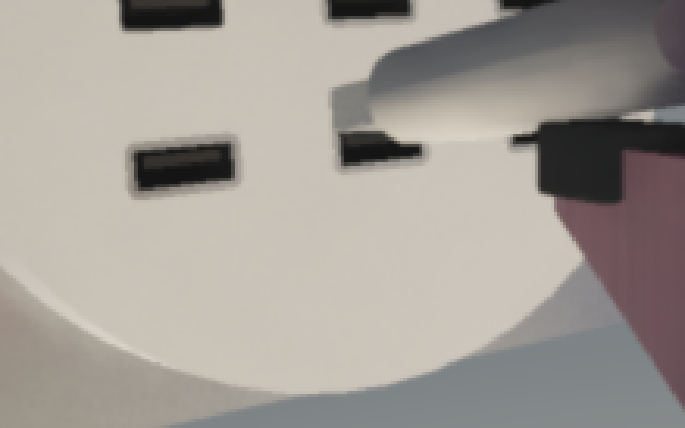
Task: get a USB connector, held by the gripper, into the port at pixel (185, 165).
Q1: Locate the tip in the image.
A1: (382, 109)

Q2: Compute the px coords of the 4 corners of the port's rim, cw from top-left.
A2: (132, 151), (232, 140), (235, 180), (135, 192)

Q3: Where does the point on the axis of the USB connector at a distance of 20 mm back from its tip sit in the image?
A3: (492, 83)

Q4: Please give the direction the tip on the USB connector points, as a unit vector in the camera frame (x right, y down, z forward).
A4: [-0.62, 0.15, 0.77]

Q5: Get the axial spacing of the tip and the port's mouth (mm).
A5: 38.9

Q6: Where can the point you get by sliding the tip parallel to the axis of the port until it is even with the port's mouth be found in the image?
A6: (236, 119)

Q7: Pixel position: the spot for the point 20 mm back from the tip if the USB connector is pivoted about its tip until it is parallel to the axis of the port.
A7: (485, 102)

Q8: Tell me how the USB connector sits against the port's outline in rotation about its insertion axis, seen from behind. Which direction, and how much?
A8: Clockwise, 3 degrees

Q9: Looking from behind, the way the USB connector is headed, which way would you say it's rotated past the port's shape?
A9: Clockwise.

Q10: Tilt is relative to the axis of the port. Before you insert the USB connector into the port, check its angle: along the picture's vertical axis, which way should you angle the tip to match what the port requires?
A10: Up

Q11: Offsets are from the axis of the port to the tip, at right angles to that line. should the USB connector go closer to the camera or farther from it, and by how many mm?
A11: closer to the camera, 6.7 mm

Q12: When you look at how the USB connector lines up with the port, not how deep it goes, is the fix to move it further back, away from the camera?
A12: No

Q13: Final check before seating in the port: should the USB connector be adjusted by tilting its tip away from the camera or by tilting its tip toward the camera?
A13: It should be adjusted by tilting its tip 2° away from the camera.

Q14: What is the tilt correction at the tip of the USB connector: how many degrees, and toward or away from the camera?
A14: 2° away from the camera

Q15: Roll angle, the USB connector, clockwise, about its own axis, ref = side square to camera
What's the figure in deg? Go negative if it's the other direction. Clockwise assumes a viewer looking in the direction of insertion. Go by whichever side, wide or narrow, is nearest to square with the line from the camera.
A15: 10

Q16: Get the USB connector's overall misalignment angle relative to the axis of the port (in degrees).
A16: 5
